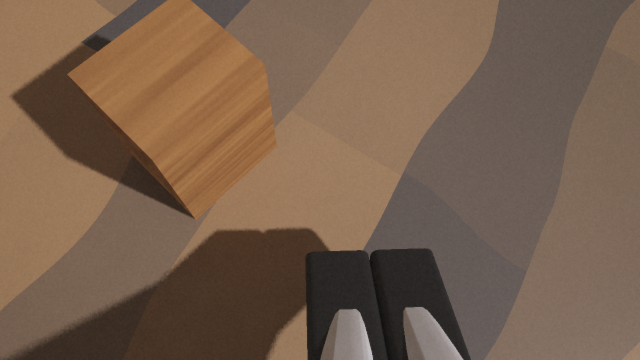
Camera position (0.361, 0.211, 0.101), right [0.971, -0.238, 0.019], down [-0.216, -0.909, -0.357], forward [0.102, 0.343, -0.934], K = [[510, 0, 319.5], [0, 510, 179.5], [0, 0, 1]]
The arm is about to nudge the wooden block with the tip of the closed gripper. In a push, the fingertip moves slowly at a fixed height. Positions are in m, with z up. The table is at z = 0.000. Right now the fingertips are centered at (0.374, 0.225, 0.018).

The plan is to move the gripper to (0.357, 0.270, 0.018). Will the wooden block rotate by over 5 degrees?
Yes

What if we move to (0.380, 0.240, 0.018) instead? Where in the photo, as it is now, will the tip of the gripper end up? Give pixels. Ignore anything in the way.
(373, 177)
